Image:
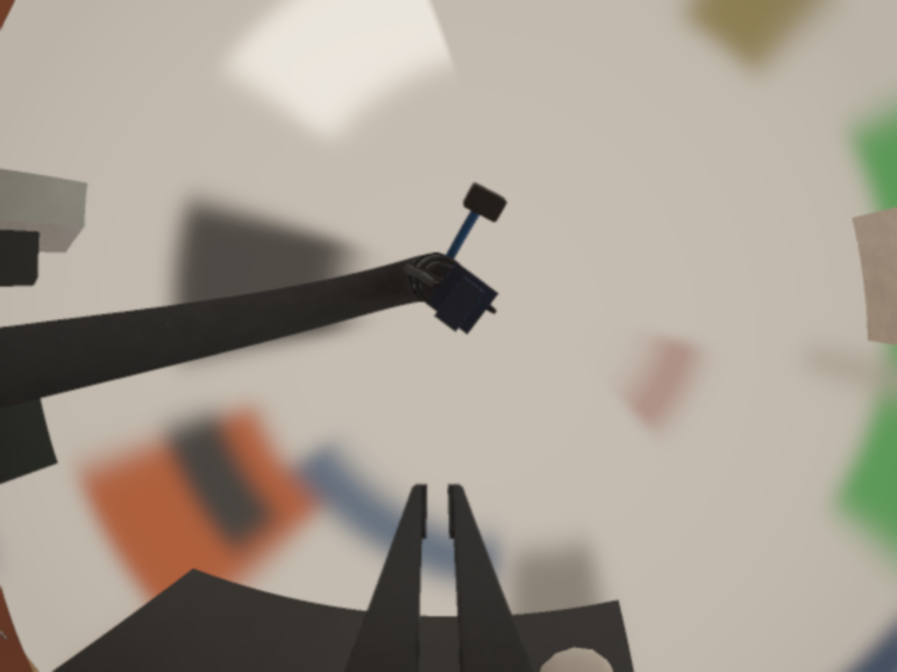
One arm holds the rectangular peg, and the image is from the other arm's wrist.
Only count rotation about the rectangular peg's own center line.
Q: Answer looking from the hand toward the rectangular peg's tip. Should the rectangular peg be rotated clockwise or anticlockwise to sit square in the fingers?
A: Clockwise
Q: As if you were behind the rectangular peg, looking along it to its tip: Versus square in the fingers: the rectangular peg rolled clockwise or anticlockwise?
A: Anticlockwise
